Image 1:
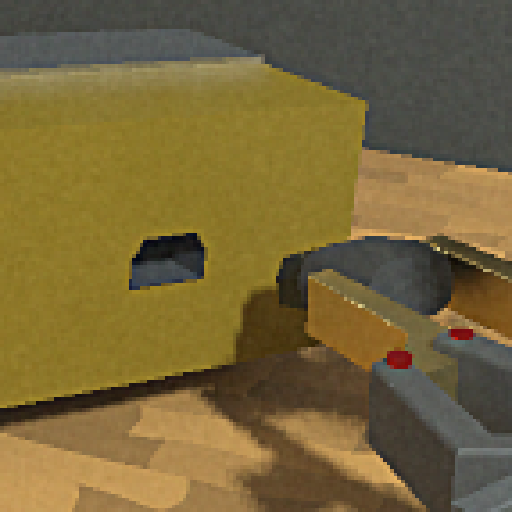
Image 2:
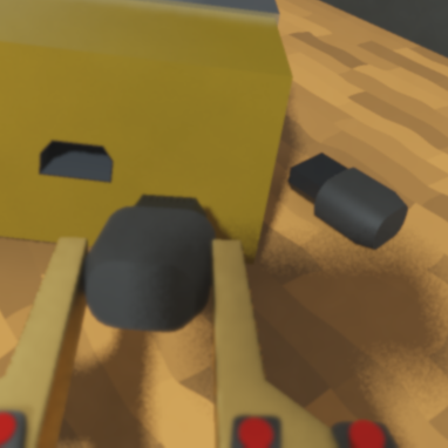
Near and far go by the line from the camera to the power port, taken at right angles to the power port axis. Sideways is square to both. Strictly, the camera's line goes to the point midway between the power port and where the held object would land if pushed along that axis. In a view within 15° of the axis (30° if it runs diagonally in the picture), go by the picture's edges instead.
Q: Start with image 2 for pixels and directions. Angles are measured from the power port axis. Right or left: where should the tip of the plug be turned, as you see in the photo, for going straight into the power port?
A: left

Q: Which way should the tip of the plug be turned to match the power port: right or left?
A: Left

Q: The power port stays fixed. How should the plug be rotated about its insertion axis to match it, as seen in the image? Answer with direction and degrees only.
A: clockwise 7 degrees

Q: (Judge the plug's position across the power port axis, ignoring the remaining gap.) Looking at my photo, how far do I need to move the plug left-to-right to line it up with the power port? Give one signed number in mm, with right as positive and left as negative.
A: -26 mm

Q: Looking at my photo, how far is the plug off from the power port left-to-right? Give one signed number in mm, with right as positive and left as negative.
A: +26 mm

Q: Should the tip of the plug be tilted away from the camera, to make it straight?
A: No

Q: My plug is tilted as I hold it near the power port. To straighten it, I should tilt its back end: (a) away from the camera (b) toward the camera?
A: a
